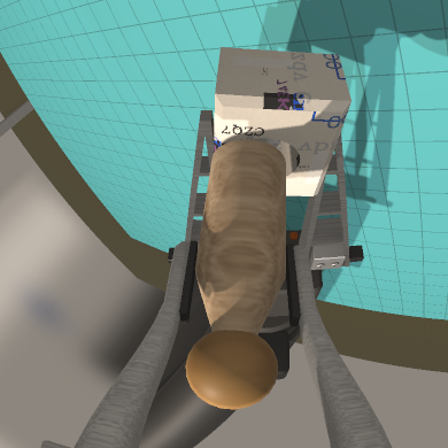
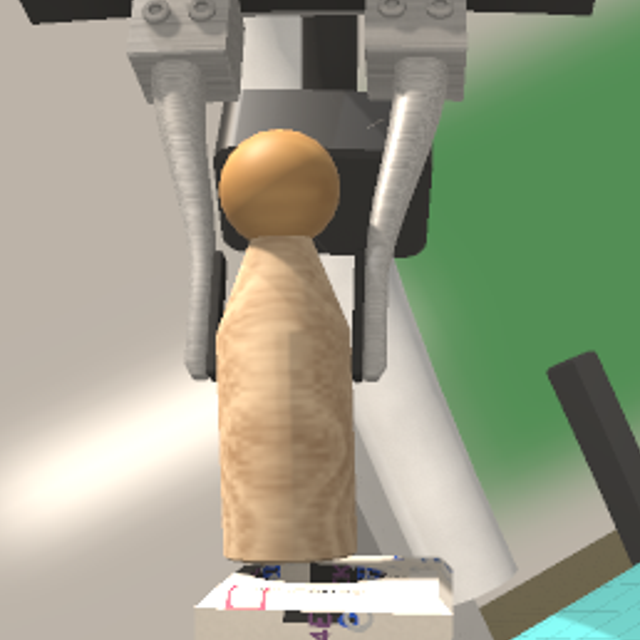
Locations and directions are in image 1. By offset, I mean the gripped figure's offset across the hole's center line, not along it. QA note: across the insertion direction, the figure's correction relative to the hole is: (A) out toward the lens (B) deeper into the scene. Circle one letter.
B

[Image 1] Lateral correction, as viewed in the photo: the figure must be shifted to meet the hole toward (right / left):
Right

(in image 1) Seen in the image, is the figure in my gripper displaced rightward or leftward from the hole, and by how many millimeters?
Leftward, 4.4 mm

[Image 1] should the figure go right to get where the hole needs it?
yes

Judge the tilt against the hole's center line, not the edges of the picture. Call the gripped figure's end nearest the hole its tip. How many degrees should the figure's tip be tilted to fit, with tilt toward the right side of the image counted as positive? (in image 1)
-2°

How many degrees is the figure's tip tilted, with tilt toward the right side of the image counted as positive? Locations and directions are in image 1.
2°
